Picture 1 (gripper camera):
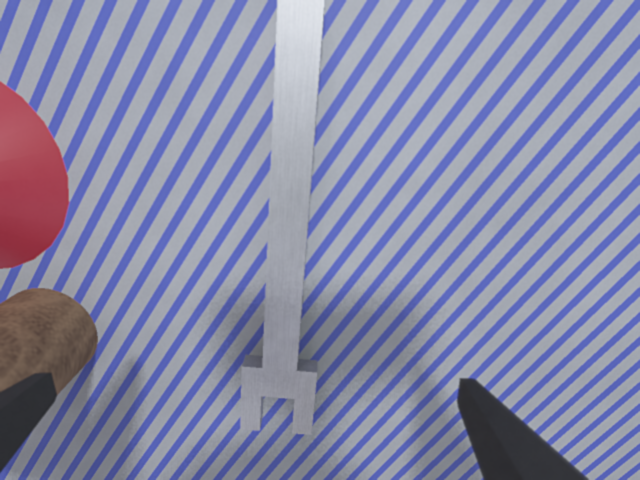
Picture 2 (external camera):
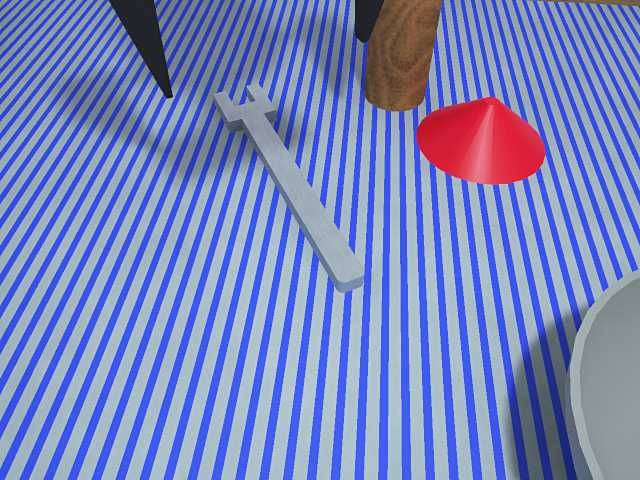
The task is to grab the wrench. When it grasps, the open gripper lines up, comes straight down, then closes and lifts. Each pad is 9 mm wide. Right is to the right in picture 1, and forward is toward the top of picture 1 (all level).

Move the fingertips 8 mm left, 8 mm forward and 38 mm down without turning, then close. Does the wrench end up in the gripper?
No.

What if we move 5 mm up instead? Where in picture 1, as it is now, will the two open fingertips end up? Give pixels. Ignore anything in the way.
(40, 398) and (464, 404)

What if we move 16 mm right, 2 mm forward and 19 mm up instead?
(70, 435) and (562, 442)
